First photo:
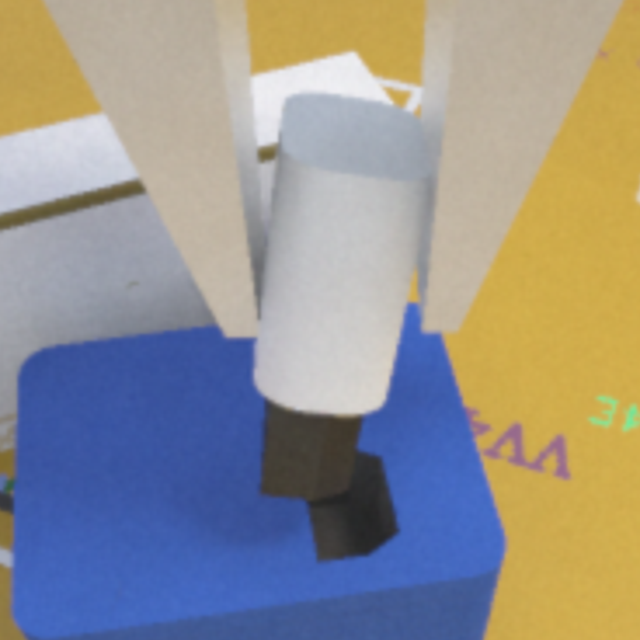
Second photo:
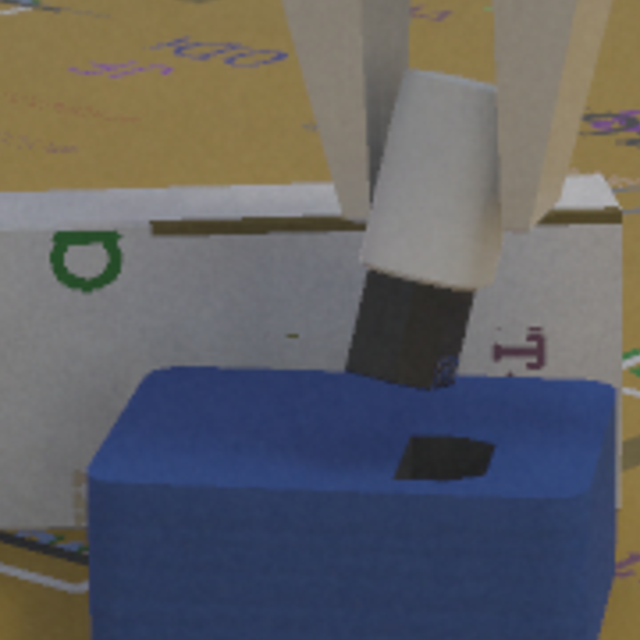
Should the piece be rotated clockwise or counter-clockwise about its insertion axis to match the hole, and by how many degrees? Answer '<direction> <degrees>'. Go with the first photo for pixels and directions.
counter-clockwise 8.7

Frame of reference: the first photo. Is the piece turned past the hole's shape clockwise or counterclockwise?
clockwise

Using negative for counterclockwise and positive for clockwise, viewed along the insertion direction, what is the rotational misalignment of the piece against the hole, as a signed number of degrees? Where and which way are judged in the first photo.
+8.7°

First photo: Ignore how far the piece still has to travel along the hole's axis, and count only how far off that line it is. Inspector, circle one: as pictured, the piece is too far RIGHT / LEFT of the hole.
Left

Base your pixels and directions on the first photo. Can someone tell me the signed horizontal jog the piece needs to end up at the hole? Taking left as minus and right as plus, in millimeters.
+5.3 mm

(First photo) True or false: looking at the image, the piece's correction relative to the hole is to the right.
True

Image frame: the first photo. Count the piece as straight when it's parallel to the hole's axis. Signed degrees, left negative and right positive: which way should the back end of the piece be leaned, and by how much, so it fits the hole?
-10.2°

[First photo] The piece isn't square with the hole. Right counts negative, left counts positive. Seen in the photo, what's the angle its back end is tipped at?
-10.2°

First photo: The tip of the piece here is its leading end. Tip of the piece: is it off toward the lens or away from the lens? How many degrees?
Toward the lens, 13.6°

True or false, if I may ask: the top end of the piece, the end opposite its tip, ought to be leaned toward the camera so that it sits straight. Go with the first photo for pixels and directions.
True

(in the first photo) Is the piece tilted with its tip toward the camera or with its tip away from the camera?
It's tilted 13.6° with its tip toward the camera.
